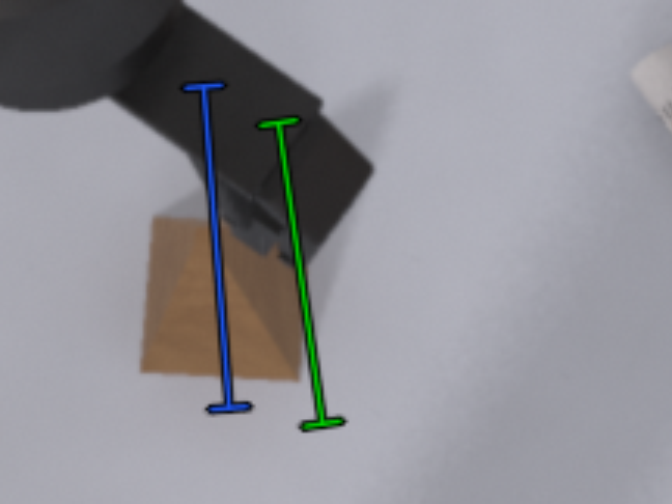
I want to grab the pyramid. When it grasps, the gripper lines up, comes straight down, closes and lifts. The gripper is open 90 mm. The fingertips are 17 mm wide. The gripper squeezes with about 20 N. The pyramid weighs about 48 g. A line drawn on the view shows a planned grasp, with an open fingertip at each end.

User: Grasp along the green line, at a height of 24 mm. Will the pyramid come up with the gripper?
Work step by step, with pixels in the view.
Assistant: Open fingertips: (278, 122) and (322, 423)
Way in: clear.
The fingers overlap it by 26 mm from their tips.
They meet a corner or a slope.
That's too steep for friction to hold.
Answer: No.
